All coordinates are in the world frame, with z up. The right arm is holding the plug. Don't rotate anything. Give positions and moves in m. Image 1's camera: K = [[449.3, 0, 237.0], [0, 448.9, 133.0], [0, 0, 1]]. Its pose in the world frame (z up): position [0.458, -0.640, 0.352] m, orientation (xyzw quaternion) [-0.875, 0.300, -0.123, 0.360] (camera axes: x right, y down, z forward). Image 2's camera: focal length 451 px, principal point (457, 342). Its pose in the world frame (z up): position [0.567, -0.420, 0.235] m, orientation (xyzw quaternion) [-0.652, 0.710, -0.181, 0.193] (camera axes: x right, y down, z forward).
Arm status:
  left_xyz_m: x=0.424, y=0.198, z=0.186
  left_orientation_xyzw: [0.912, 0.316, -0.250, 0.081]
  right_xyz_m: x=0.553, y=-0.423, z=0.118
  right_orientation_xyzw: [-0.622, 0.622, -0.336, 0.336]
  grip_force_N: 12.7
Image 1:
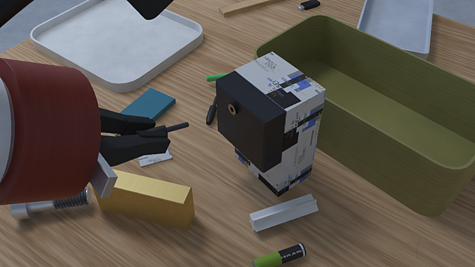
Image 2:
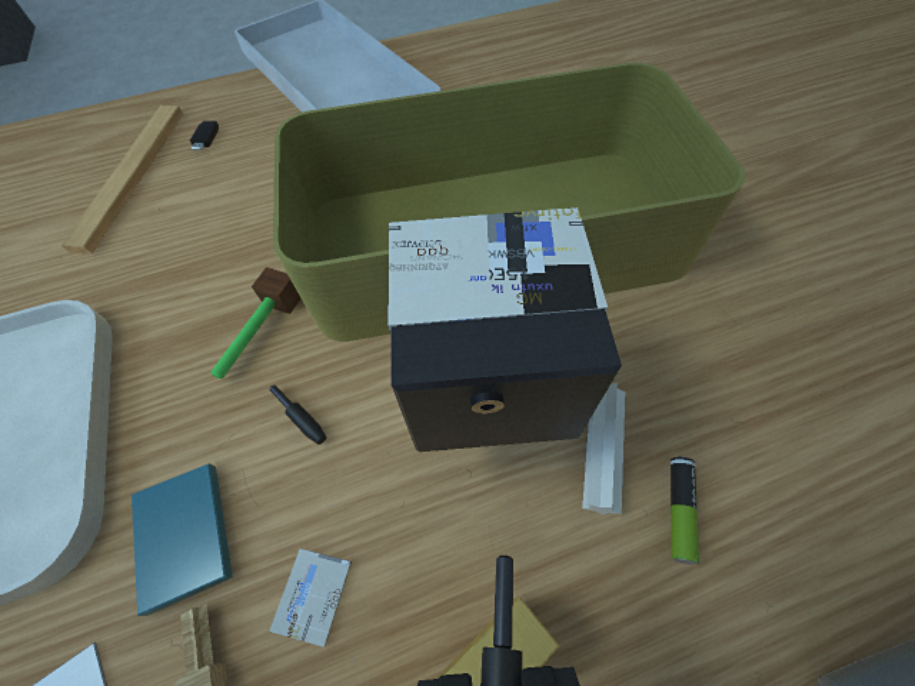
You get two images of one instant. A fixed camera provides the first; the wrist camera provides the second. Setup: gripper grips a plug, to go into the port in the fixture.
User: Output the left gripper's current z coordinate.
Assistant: 0.186
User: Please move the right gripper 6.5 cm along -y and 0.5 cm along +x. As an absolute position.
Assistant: x=0.558, y=-0.488, z=0.118
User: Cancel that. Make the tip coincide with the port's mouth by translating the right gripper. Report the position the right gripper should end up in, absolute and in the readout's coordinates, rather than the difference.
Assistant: x=0.594, y=-0.424, z=0.111
